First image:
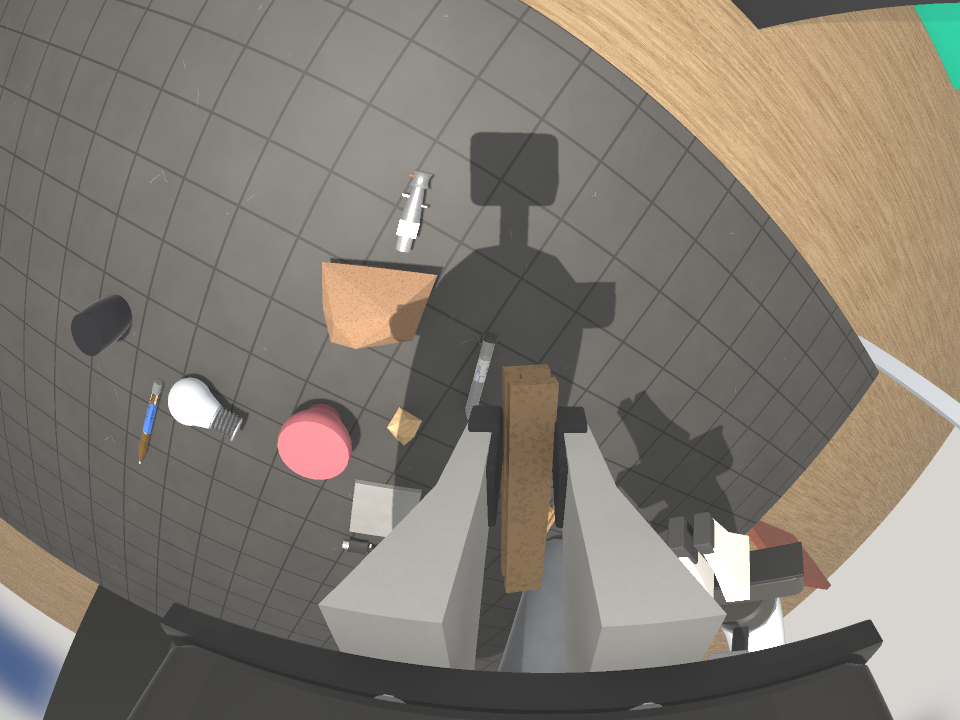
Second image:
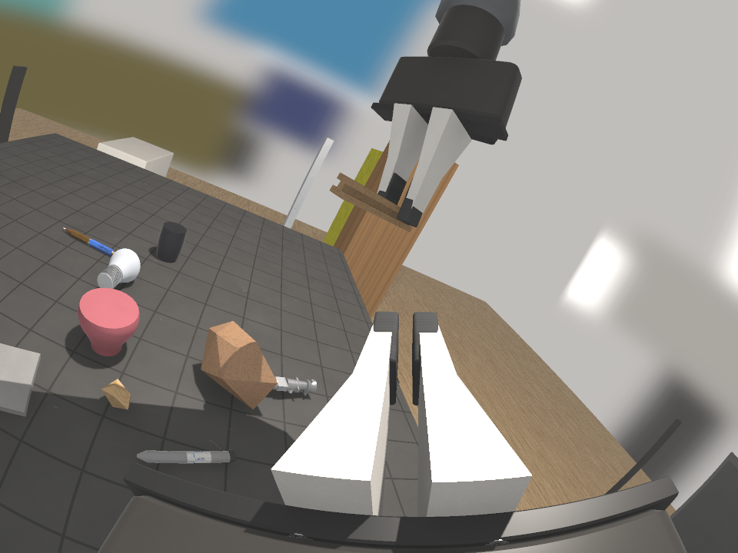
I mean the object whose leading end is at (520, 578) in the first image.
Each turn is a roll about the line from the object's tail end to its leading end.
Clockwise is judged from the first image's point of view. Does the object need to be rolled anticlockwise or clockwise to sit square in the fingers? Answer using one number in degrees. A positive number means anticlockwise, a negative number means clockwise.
-12
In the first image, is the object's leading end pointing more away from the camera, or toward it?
away
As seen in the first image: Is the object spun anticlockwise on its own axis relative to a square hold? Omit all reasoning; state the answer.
yes
